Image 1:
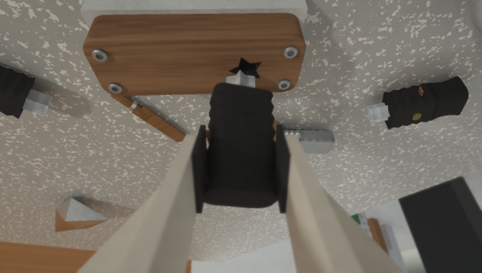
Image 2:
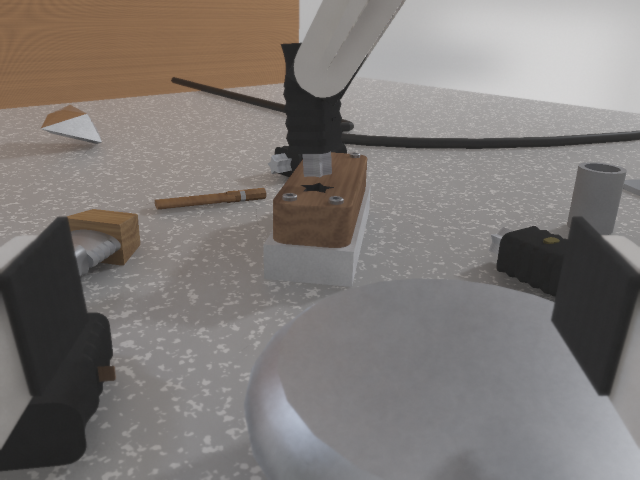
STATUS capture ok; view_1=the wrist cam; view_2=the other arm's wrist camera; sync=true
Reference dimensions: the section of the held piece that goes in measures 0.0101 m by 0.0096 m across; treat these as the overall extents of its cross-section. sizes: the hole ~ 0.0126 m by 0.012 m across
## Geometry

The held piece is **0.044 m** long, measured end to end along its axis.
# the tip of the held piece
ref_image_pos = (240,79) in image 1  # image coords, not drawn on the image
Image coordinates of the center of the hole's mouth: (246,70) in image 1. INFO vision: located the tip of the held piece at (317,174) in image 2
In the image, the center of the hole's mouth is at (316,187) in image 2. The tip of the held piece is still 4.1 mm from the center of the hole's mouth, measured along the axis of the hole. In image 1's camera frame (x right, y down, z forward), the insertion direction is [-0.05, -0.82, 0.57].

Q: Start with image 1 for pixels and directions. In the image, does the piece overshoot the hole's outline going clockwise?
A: Yes.
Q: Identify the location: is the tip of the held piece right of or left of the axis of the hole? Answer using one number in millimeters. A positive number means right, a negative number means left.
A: -2.3
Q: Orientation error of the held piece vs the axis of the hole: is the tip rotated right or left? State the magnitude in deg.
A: Right, 3.3 deg
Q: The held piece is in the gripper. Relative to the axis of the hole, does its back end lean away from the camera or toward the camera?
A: Away
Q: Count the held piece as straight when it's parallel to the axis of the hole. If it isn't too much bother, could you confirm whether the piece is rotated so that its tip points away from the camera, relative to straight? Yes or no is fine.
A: No
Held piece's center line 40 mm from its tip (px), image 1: (240,185)
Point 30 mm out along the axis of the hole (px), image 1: (252,138)
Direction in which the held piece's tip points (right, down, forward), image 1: [0.00, -0.87, 0.50]
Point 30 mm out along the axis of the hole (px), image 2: (318,100)
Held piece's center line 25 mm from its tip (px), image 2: (313,101)
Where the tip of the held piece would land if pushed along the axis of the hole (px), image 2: (316,185)
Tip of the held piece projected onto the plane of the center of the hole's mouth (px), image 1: (240,71)
